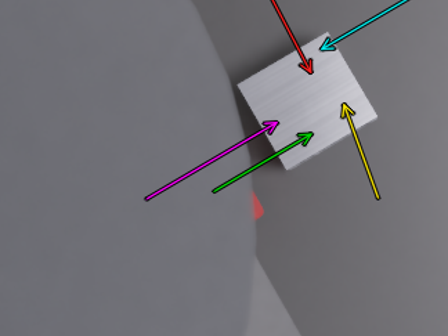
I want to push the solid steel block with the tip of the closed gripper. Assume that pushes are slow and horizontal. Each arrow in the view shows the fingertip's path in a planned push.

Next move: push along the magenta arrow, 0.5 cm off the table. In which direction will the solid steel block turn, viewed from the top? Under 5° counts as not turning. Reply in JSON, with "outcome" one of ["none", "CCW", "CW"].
{"outcome": "none"}

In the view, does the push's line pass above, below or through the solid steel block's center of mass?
Through it

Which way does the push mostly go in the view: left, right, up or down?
right

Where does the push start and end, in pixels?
From [146, 198] to [276, 122]
